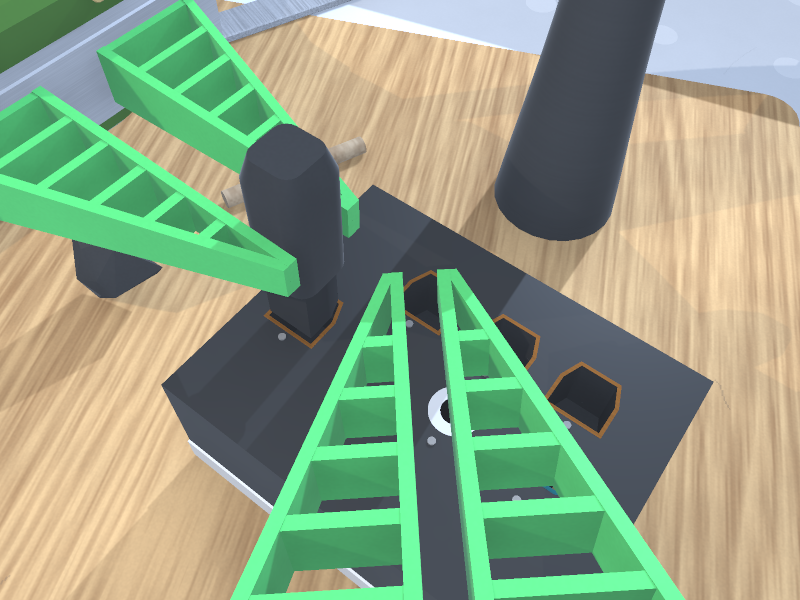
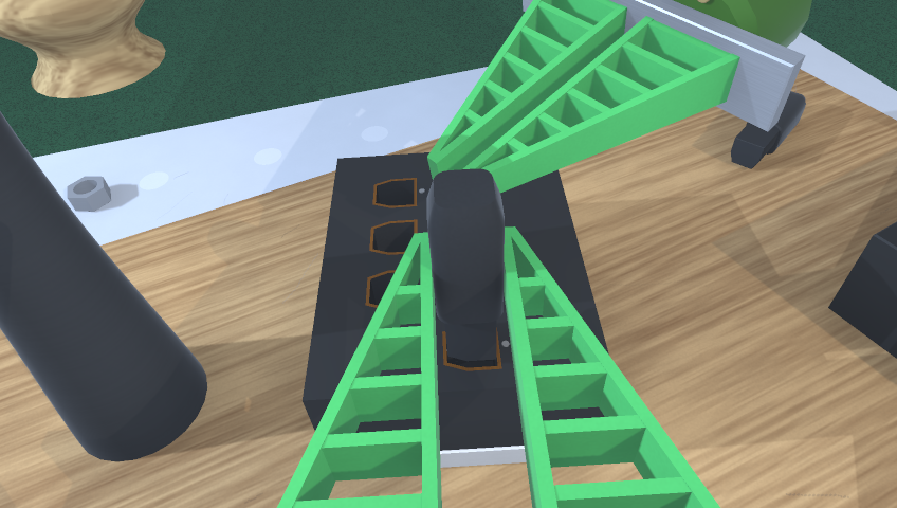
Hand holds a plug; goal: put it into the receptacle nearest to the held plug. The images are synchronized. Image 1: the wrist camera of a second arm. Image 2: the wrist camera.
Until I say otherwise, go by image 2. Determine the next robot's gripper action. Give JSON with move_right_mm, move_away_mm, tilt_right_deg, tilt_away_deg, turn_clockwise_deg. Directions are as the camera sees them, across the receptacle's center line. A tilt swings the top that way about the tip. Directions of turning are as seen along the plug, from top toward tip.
{"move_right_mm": 0.0, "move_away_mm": -0.3, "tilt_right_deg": 0, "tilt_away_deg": 0, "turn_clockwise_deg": 0}
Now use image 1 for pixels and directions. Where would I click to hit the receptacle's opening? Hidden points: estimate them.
(307, 311)
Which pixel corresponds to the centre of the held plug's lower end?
(307, 307)
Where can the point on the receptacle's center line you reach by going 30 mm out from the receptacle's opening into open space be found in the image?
(297, 237)
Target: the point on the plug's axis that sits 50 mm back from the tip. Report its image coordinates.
(288, 166)
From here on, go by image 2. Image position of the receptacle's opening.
(471, 346)
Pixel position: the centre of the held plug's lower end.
(470, 341)
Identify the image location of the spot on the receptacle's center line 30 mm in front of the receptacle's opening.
(468, 272)
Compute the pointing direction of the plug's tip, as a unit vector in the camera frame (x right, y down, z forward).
[0.05, 0.70, 0.71]
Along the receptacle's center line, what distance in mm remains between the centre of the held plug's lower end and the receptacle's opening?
2.1 mm
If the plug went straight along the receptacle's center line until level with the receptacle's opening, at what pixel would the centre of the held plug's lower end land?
(470, 345)
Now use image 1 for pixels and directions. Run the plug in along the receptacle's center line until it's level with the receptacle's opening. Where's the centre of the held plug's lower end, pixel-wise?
(308, 312)
